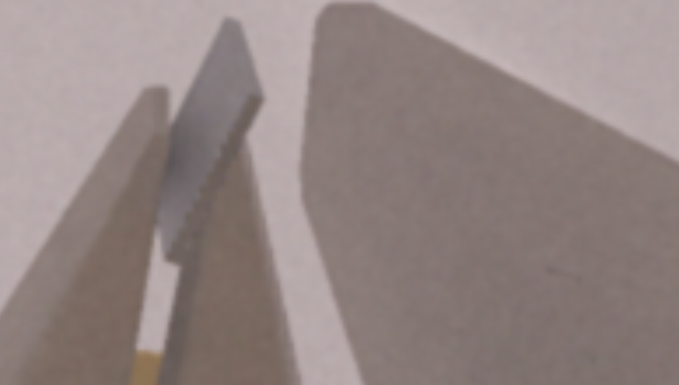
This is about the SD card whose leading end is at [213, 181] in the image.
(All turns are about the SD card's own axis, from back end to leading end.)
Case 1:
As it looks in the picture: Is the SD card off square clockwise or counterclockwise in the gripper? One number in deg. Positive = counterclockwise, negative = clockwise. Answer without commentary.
-18
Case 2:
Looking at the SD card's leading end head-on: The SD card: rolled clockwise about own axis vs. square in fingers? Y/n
Yes
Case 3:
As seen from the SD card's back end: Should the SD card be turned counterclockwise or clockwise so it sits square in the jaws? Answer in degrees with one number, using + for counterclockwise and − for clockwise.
-18
